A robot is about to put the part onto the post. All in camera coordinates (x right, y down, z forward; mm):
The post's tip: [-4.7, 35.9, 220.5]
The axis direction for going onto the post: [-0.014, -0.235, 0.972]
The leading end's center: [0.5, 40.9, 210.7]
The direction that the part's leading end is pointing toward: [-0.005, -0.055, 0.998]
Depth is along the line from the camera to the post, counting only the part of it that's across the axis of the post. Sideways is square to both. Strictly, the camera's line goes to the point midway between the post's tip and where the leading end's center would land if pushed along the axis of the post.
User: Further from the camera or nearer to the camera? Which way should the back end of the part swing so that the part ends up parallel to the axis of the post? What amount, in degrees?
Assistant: 10° further
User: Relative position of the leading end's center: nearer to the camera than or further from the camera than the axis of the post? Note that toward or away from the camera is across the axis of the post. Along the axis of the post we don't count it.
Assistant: Further
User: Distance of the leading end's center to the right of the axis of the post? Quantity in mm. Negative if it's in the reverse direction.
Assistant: 5
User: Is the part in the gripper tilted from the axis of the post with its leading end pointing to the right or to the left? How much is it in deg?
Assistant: 0°
